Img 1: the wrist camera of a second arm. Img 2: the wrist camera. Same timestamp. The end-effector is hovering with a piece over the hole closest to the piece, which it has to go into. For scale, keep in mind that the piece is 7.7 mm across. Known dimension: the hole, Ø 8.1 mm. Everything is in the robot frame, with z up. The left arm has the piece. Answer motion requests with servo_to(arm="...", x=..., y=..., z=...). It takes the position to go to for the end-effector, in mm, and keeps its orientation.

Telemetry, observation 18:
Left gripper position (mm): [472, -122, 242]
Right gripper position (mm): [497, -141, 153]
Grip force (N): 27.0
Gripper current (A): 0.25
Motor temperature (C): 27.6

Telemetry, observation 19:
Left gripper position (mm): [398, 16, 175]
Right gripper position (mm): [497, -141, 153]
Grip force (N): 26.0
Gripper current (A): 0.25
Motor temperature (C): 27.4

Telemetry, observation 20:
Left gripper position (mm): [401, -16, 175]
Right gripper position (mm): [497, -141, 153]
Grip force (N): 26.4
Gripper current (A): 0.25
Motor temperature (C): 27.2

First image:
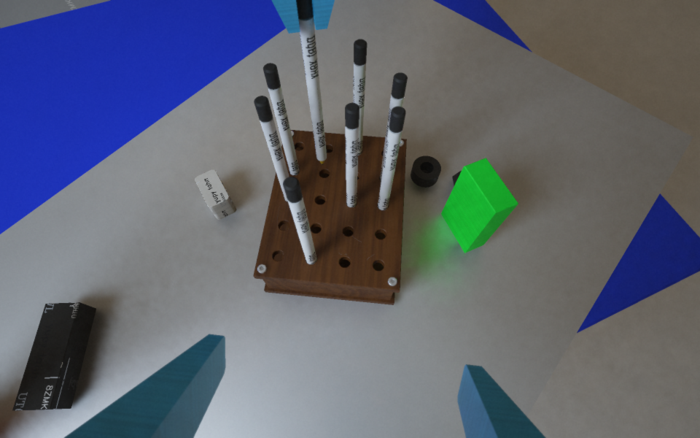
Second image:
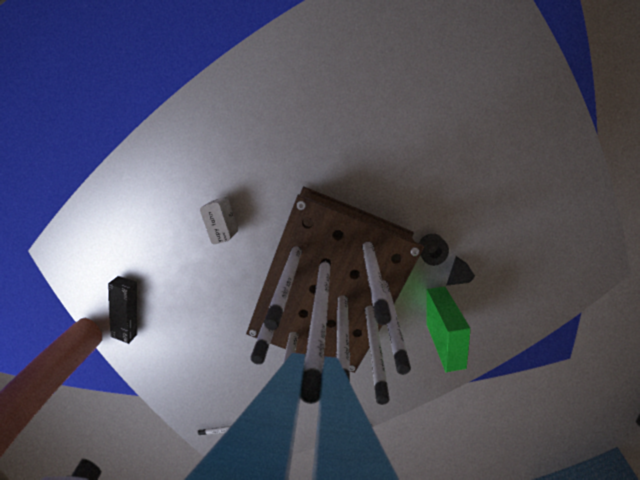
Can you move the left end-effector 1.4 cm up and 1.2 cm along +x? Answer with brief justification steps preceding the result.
Now at [401, -16, 175]
Move by [12, 0, 14]
x: 401 + 12 = 413
y: -16 + 0 = -16
z: 175 + 14 = 189
=> servo_to(arm="left", x=413, y=-16, z=189)
